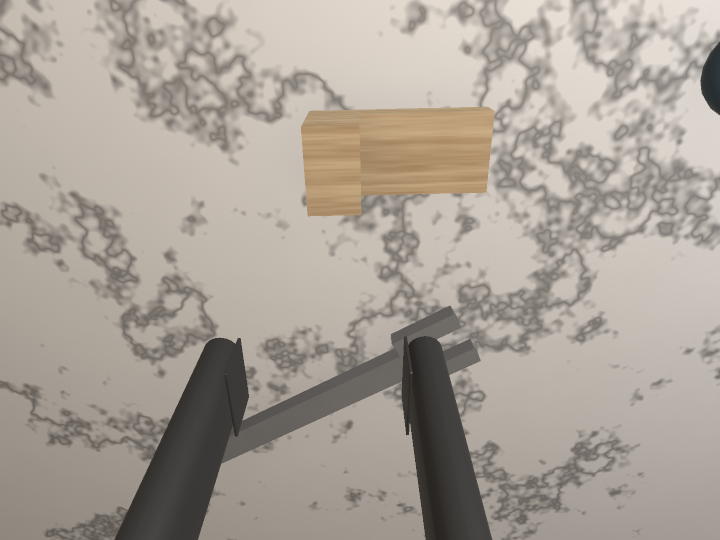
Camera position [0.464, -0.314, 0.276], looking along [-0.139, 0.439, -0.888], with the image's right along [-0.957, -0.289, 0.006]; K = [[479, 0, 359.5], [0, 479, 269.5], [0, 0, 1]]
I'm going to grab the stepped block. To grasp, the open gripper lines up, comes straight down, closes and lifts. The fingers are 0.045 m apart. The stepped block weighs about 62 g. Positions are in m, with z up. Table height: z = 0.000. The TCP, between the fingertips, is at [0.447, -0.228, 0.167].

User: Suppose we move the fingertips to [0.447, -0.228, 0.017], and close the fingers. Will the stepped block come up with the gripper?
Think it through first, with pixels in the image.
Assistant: Open fingertips: [299, 197] and [379, 196]
Their height above the table: 0.017 m
Way in: clear.
The fingers overlap it by 0.028 m from their tips.
Width at the pads: 0.027 m
Once gripped, the pads press on it head-on.
Weight: about 62 g
Center of mass: [376, 156], 0.030 m horizontally from the middle of where it's gripped
The pads can hold that.
Answer: Yes
